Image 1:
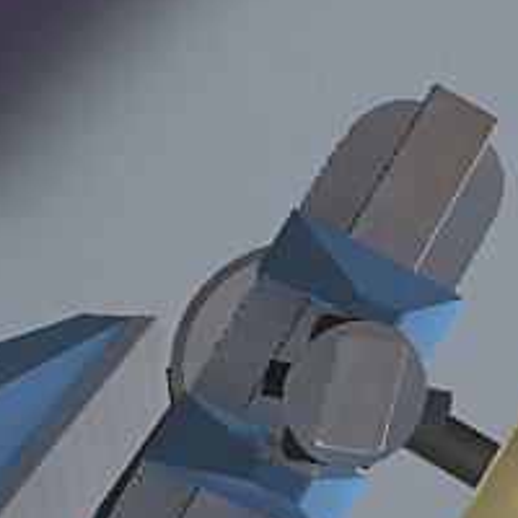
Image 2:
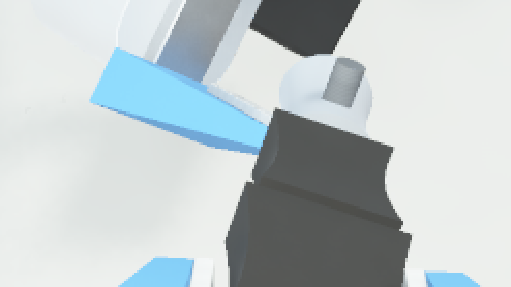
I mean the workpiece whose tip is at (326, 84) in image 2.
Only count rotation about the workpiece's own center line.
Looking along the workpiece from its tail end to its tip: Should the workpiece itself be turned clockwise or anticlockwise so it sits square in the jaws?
Anticlockwise
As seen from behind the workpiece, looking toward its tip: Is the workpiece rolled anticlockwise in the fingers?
No
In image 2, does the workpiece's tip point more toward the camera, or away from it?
Away
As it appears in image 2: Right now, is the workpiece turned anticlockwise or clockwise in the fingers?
Clockwise
